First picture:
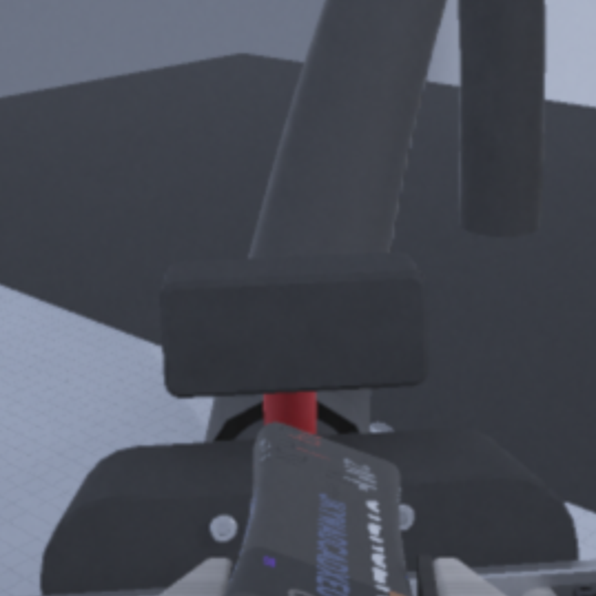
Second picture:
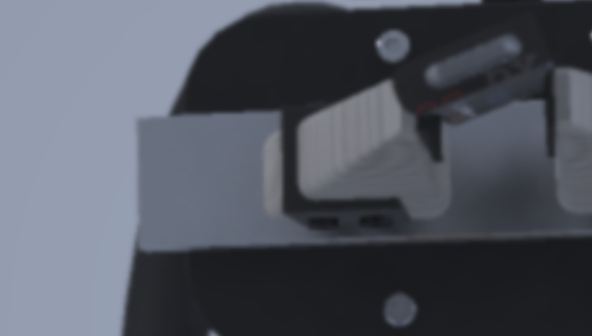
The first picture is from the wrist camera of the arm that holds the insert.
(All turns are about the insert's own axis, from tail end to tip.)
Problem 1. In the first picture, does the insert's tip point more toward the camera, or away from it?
away

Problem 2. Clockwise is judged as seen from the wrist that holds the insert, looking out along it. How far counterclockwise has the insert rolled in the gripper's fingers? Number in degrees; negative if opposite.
-20

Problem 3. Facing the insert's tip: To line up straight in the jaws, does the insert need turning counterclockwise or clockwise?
clockwise

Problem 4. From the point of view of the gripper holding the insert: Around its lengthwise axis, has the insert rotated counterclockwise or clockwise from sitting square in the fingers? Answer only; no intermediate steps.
clockwise

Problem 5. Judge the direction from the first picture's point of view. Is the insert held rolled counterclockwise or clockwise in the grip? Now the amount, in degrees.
clockwise, 20°
